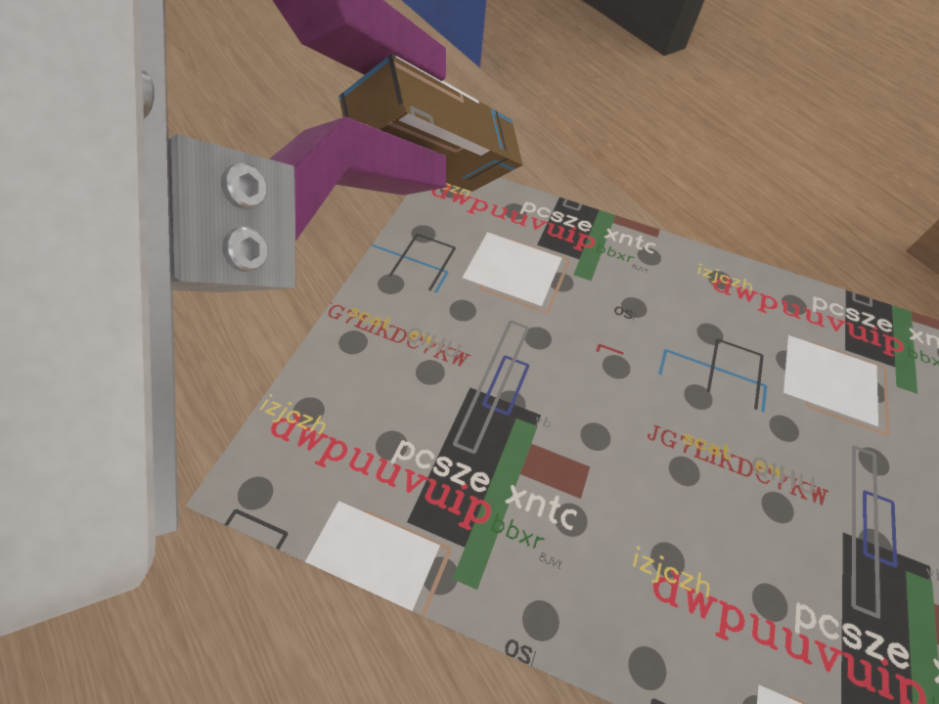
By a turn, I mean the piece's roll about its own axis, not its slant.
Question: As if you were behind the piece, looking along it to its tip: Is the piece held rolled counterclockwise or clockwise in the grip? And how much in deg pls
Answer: 16 deg counterclockwise
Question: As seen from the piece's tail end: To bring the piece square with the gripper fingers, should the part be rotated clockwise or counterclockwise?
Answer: clockwise
